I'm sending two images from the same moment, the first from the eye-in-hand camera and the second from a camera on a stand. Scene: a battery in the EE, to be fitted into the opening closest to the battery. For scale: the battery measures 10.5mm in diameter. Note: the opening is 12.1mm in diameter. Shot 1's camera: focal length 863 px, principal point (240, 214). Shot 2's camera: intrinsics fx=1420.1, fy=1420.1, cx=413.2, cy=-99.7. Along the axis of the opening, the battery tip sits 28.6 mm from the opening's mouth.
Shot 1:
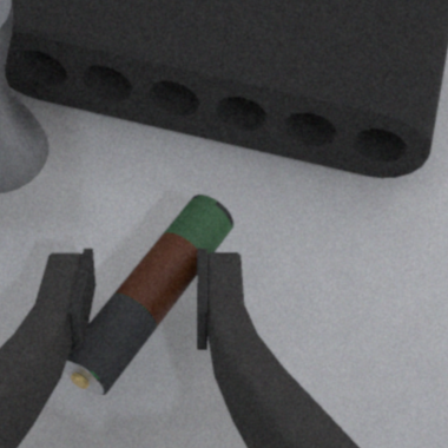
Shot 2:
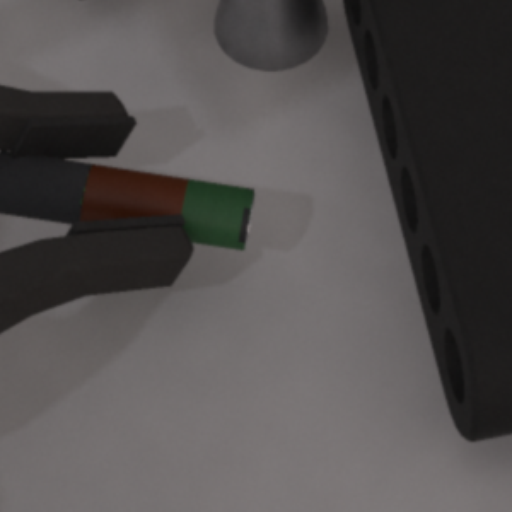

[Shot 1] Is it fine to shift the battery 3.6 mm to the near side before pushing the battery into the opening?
No. That move goes the wrong way. Swing the battery's rear end 18 degrees right and 3 degrees to the far side, pivoting on its tip. Move the battery 3.6 mm to the far side. Then guide it straight in.
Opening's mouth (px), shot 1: (241, 114)
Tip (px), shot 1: (213, 212)
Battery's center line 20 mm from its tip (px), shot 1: (158, 281)
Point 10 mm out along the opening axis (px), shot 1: (230, 149)
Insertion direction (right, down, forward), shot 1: [0.24, -0.83, 0.50]
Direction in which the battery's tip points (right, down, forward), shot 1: [0.52, -0.68, 0.52]
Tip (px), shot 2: (250, 219)
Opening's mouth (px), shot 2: (409, 199)
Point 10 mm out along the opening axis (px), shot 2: (354, 208)
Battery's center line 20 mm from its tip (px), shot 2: (134, 202)
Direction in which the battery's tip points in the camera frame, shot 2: [0.98, 0.17, 0.07]
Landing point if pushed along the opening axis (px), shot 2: (412, 193)
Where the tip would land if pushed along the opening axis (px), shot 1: (246, 105)
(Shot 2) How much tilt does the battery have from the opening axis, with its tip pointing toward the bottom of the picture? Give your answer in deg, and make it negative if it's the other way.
18
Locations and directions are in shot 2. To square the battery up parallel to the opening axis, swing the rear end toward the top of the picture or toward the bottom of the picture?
Down
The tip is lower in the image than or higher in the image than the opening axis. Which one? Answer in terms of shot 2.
Higher
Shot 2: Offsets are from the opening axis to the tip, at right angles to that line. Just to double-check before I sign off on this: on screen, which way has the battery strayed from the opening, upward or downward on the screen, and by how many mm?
Upward, 0.9 mm
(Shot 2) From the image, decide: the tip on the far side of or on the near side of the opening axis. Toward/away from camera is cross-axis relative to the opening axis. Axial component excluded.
Near side
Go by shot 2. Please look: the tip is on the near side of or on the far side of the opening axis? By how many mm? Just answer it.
3.5 mm to the near side
